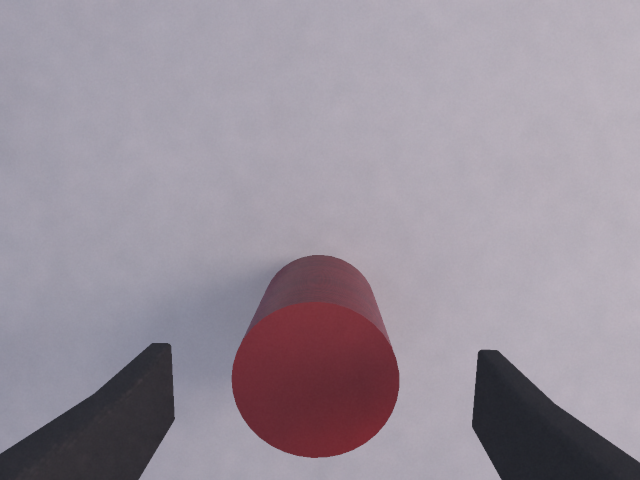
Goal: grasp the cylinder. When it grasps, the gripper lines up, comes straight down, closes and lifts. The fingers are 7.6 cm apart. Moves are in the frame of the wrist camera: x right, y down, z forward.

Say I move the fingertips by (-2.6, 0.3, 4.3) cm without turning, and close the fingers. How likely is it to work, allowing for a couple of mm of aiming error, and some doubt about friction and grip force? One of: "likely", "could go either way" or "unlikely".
unlikely

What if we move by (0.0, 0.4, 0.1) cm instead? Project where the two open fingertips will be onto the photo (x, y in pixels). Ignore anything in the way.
(173, 396) and (473, 403)

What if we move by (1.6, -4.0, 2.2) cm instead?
(251, 229) and (503, 233)

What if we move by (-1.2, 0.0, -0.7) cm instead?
(111, 393) and (433, 400)

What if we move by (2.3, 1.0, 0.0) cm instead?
(262, 424) and (564, 431)

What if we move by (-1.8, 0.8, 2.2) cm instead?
(137, 385) and (388, 391)

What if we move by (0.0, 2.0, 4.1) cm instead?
(212, 402) and (432, 407)
